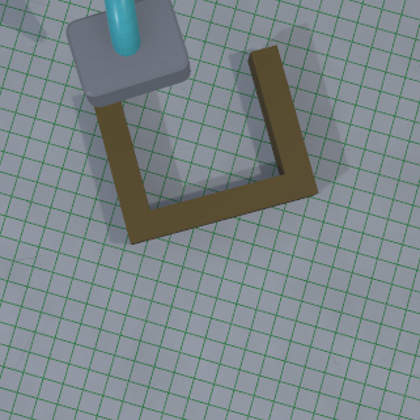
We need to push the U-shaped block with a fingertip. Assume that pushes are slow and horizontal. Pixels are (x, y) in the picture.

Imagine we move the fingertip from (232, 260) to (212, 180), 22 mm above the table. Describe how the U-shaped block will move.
It slides along with almost no turn.

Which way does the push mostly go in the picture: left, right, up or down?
up
